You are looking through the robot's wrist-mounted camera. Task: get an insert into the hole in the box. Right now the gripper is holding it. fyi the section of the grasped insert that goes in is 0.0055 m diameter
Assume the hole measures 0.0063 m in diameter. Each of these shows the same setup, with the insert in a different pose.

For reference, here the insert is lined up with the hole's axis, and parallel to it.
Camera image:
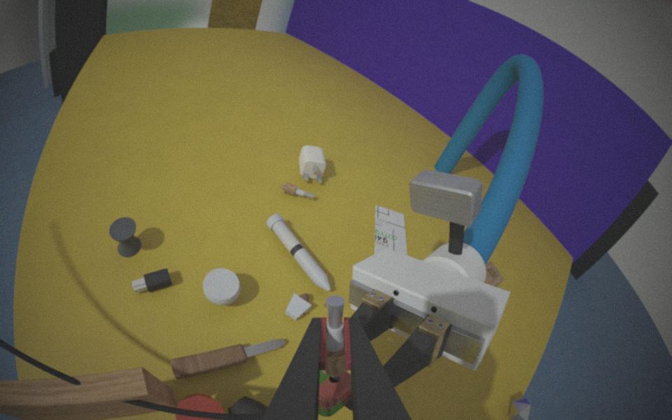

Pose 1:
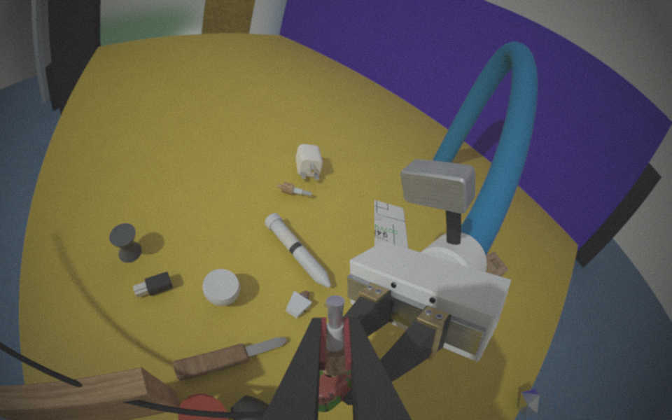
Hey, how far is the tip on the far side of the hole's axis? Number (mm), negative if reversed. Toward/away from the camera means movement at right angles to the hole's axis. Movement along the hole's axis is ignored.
-1.0
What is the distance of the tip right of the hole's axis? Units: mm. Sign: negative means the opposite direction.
+2.1

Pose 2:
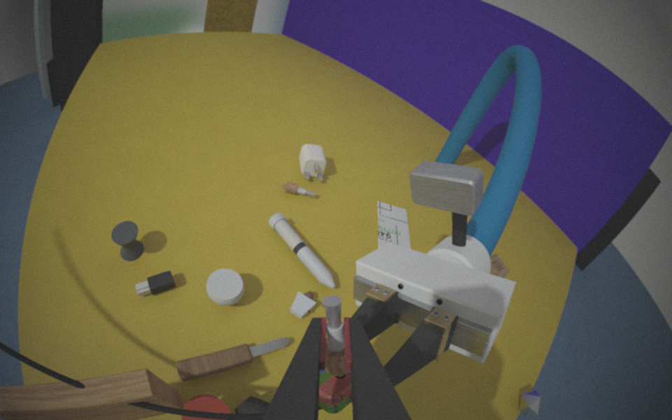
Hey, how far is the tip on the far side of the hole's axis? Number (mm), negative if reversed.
0.0
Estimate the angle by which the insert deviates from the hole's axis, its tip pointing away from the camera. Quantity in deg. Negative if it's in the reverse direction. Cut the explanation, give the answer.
0.0
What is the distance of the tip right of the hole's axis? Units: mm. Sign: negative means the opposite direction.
-0.1

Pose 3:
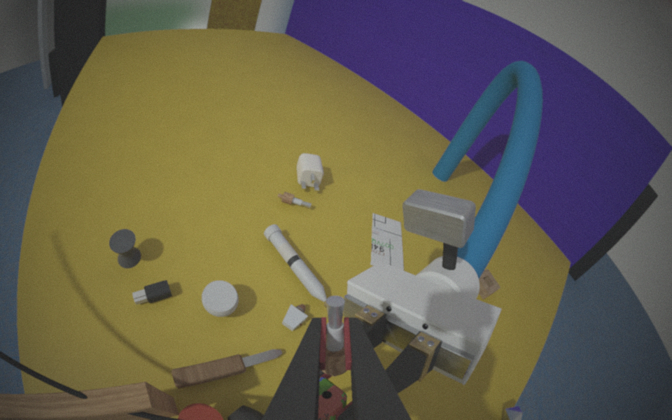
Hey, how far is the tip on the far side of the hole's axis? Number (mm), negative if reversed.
+1.7
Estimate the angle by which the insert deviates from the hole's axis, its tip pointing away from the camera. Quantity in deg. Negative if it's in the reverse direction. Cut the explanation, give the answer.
+0.4
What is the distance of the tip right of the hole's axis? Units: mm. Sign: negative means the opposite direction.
+4.3

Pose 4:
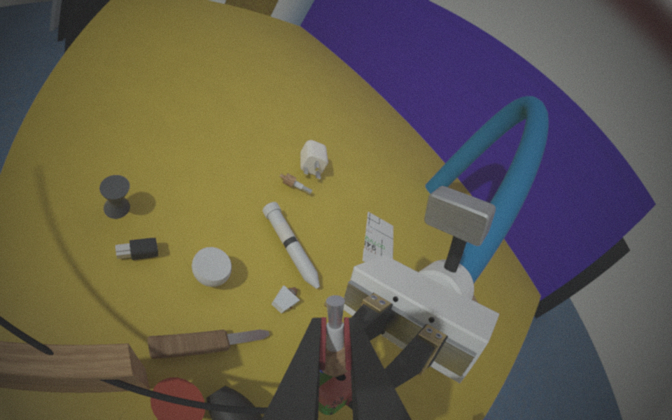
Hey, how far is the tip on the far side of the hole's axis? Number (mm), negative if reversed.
+0.1
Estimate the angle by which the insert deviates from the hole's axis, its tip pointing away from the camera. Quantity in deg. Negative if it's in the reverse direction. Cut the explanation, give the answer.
+4.0
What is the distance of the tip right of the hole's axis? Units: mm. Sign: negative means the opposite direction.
-3.8

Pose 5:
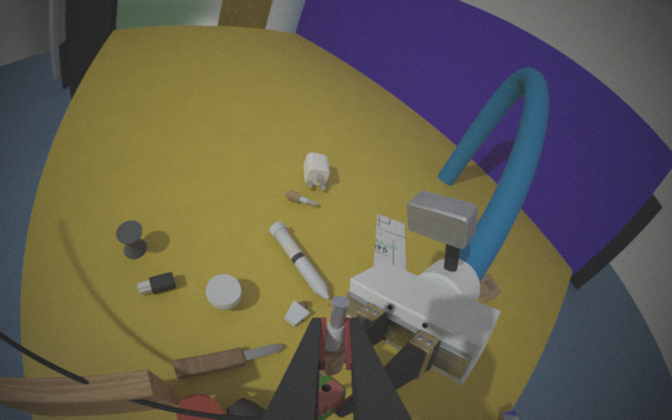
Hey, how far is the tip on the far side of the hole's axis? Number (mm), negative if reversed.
-3.4
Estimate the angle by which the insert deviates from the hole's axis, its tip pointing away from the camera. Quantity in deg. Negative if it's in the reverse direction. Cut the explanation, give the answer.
+0.6
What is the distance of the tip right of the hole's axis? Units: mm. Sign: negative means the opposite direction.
-0.4

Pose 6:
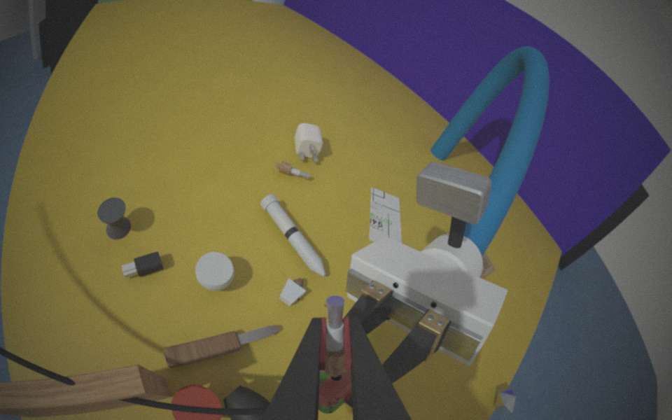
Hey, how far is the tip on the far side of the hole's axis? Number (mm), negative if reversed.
-0.4
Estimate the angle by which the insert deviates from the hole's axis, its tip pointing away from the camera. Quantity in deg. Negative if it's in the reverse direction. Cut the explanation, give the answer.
-5.0
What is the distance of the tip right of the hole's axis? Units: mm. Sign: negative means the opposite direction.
-1.1

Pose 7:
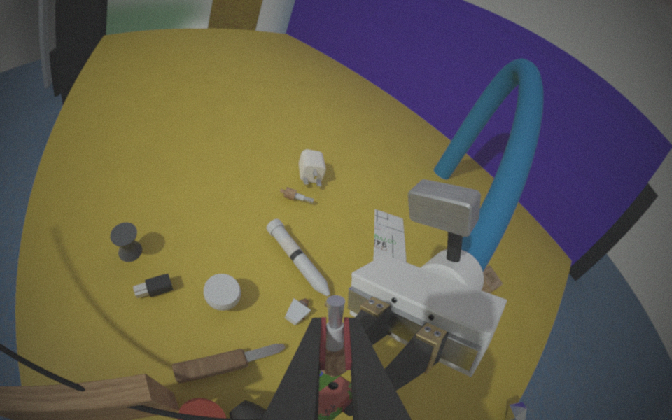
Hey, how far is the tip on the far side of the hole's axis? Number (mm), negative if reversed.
0.0
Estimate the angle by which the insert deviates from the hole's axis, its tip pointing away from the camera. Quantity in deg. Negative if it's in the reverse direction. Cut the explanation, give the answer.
0.0
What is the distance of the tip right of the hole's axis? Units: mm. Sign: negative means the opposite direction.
+0.1
